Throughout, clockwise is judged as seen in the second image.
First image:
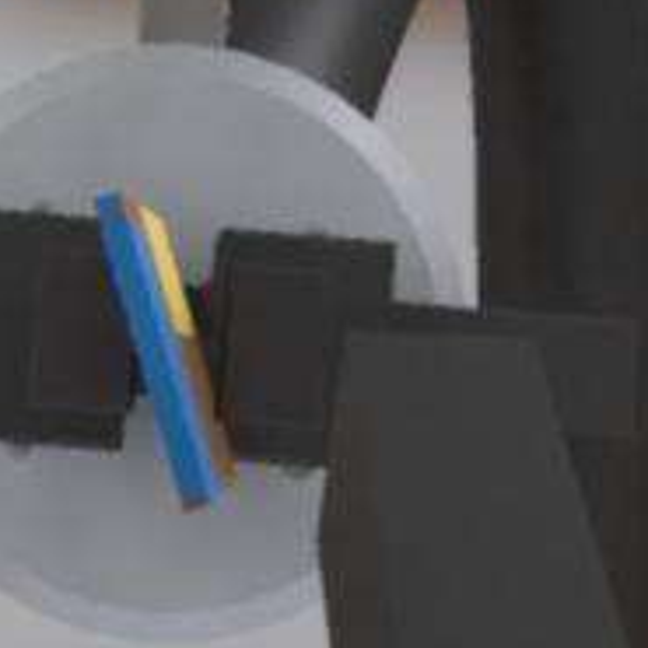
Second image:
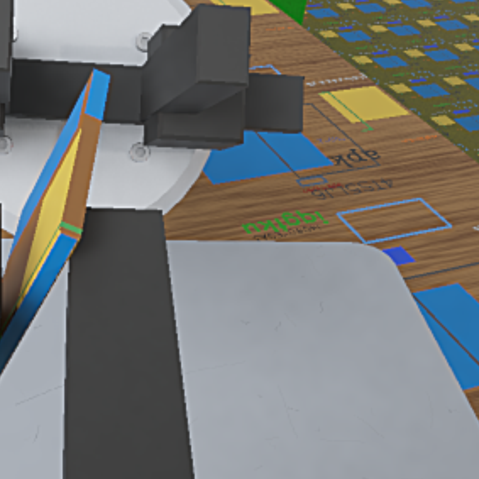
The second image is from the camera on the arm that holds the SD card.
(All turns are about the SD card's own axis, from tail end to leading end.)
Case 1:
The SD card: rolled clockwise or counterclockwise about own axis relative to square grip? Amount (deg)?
Clockwise, 21.1 degrees
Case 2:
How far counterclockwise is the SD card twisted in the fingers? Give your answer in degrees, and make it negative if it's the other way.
-21.1
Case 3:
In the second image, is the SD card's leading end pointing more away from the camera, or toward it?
Away
